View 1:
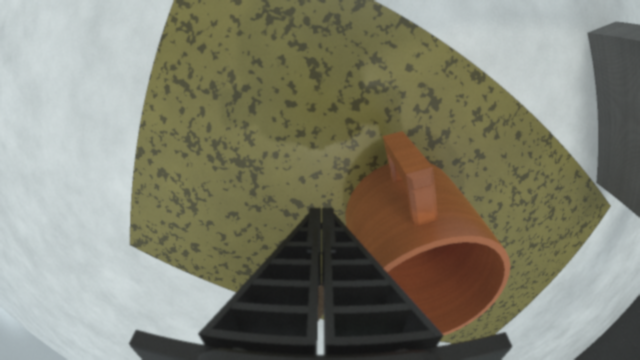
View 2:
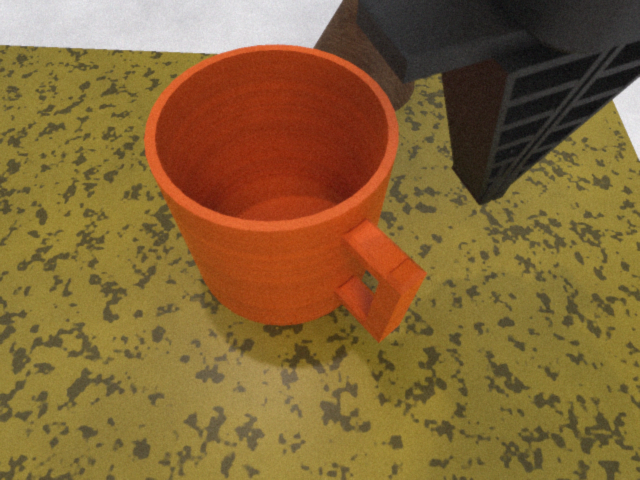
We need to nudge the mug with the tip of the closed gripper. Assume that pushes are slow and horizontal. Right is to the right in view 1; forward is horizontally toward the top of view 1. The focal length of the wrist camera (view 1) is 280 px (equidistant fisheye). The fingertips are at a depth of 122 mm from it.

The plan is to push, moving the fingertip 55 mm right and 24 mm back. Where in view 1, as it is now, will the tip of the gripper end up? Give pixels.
(429, 259)

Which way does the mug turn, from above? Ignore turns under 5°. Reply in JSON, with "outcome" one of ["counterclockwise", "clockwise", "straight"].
{"outcome": "clockwise"}
